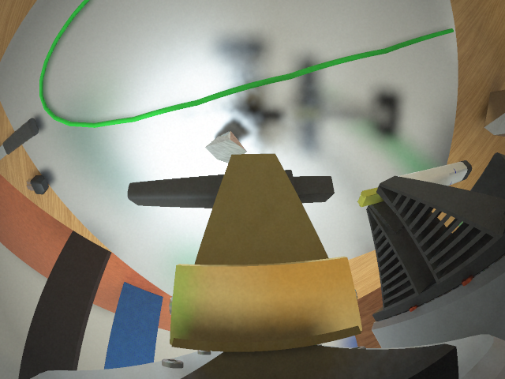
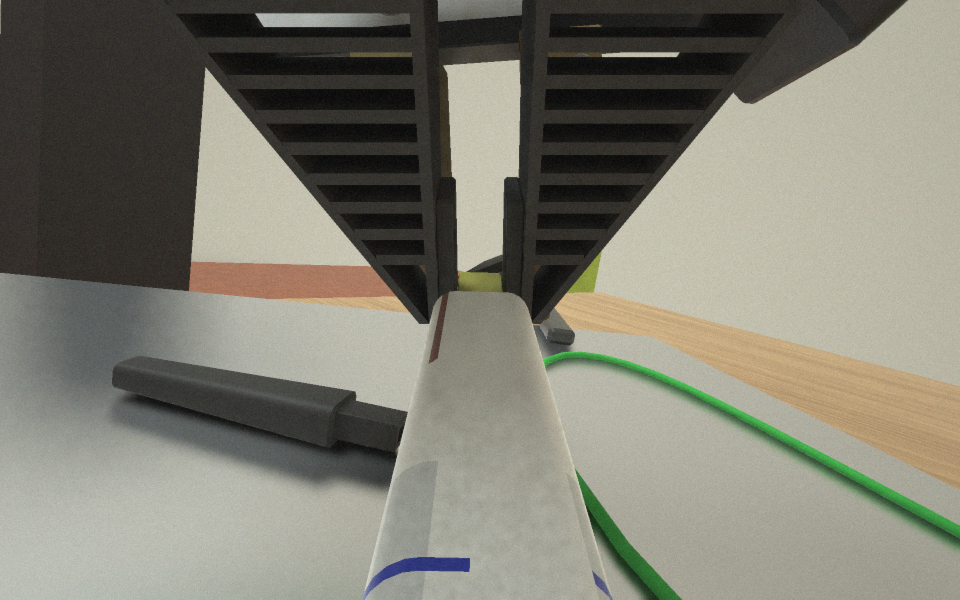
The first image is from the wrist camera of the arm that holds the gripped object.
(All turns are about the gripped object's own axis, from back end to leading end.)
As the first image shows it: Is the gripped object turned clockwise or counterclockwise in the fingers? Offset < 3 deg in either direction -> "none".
clockwise
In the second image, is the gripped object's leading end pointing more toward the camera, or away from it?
toward
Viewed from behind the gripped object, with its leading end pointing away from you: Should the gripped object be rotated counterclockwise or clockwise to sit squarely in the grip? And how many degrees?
18 deg counterclockwise
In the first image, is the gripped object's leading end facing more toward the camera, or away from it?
away
